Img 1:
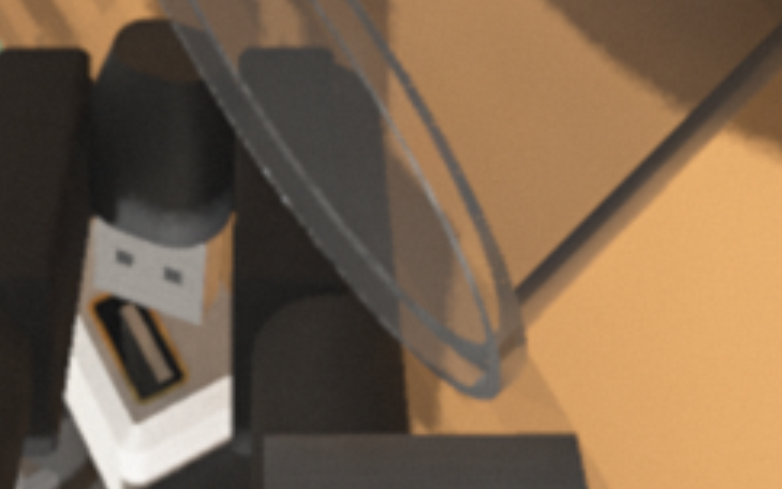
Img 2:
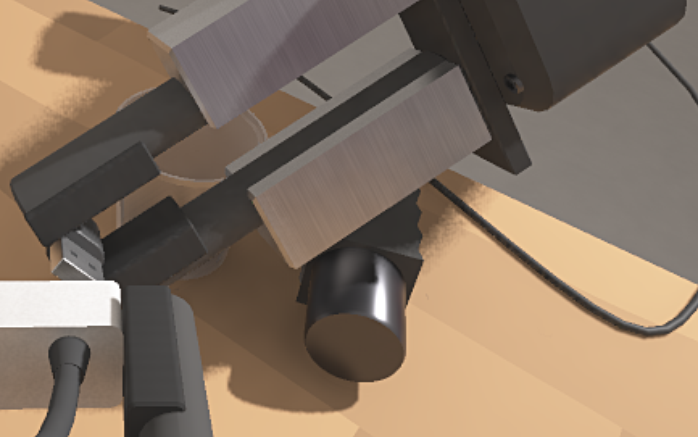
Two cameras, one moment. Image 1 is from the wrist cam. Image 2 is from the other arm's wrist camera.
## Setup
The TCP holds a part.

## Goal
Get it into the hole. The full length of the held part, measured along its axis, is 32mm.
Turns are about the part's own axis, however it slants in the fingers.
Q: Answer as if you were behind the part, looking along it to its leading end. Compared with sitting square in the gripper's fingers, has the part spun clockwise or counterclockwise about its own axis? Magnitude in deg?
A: 21° clockwise
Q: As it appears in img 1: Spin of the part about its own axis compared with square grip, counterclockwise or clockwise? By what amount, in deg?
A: 21° clockwise
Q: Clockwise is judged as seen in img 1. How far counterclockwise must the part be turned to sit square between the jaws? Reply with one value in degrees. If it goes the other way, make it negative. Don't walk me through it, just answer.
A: 21
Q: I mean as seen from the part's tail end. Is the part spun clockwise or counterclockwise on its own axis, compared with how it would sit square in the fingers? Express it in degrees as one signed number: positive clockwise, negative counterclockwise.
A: 21
